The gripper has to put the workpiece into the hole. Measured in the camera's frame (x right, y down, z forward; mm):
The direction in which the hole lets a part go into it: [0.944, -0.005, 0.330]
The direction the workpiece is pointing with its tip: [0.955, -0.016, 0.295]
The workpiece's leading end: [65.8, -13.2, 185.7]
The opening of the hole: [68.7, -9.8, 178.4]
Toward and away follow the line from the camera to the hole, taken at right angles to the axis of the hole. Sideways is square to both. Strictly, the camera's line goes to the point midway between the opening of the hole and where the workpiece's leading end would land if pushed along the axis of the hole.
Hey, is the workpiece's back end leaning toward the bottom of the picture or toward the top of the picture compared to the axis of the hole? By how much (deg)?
1° down
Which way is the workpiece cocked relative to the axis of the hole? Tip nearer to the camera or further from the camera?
Nearer
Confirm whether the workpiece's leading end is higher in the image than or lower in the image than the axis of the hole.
Higher
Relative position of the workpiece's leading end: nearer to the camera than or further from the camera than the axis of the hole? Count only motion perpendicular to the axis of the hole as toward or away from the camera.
Further
